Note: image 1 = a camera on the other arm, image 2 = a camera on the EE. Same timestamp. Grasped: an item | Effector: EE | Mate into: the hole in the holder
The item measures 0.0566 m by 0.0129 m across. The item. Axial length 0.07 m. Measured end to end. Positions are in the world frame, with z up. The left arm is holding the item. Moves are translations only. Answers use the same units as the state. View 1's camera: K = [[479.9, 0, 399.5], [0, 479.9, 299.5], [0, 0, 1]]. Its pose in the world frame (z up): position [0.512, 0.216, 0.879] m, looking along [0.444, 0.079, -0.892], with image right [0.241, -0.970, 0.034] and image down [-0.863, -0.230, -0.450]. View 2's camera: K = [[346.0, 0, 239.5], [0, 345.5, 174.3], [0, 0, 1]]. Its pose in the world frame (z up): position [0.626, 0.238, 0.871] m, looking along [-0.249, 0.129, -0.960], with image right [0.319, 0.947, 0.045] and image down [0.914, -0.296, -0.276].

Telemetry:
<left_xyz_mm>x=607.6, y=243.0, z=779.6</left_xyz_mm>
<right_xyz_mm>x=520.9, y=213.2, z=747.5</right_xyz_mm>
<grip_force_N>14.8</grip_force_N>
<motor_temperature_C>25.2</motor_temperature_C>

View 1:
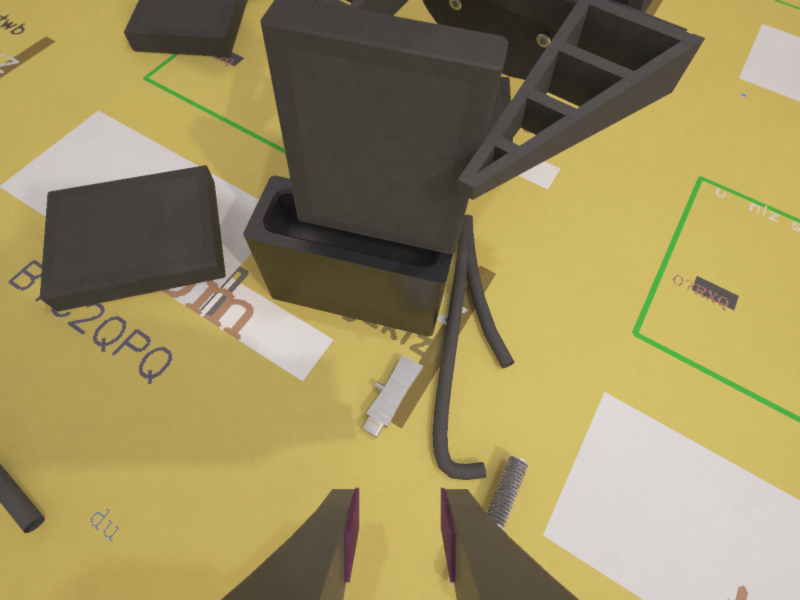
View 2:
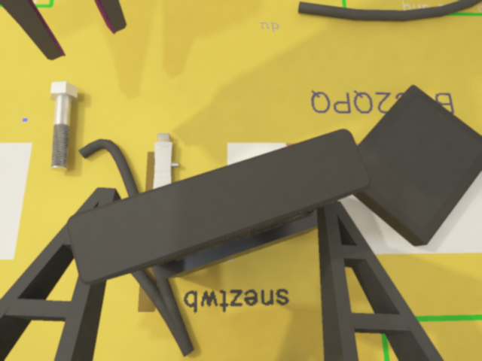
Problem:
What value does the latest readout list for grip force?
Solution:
14.8 N
